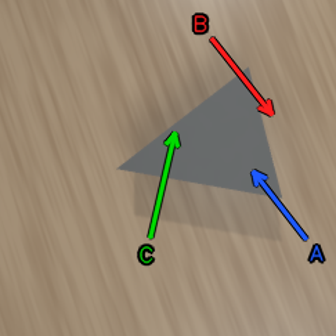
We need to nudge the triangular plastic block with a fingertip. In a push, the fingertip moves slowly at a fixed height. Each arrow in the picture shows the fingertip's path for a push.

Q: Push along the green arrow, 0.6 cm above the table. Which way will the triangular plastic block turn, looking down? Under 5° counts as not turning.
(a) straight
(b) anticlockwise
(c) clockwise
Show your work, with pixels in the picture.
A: The push goes from (150, 236) to (174, 133).
In the picture, it goes mostly up.
The center of mass is at (217, 145).
The push's line passes left of the center of mass.
Pushing up, left of the center of mass, turns it clockwise.
Answer: c
